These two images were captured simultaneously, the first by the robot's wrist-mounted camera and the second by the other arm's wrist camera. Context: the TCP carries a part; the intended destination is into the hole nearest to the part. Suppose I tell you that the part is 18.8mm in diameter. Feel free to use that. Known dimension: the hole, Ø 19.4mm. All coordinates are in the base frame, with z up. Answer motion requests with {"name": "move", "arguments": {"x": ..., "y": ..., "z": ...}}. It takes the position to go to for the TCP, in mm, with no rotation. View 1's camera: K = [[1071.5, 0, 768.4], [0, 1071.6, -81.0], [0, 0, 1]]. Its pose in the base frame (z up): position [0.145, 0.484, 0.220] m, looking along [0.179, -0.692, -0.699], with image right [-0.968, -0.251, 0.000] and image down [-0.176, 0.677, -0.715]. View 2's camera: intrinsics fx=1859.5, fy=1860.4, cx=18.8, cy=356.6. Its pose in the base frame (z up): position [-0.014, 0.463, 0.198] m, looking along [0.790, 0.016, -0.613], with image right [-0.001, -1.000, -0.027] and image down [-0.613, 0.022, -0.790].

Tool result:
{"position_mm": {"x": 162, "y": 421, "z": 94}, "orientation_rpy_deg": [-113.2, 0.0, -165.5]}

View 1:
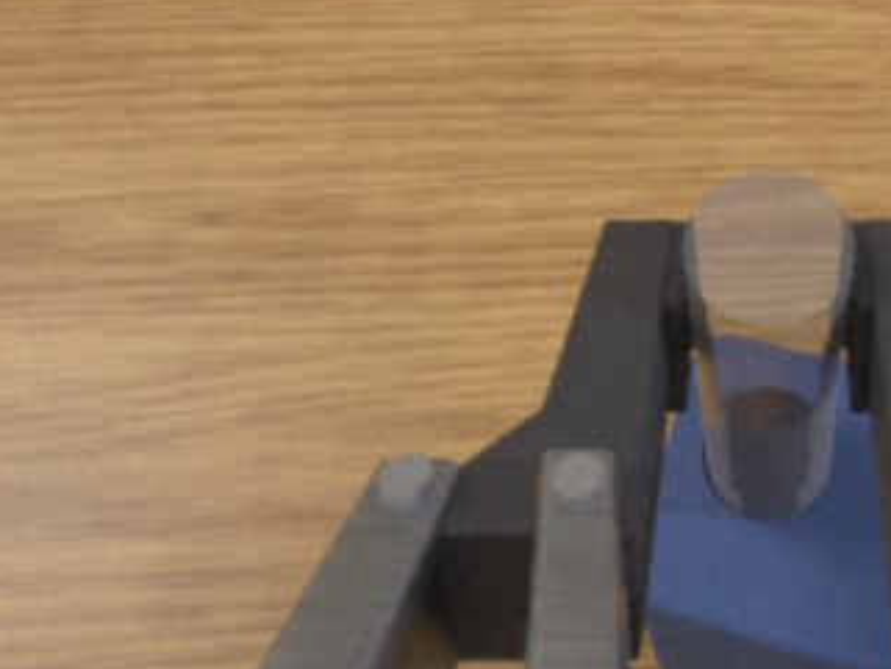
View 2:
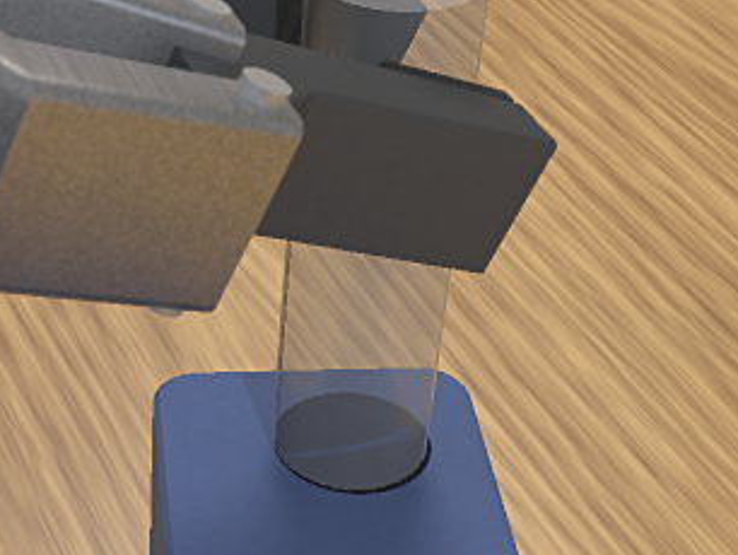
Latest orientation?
[-113.2, 0.0, -165.5]
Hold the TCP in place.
{"name": "move", "arguments": {"x": 162, "y": 421, "z": 94}}
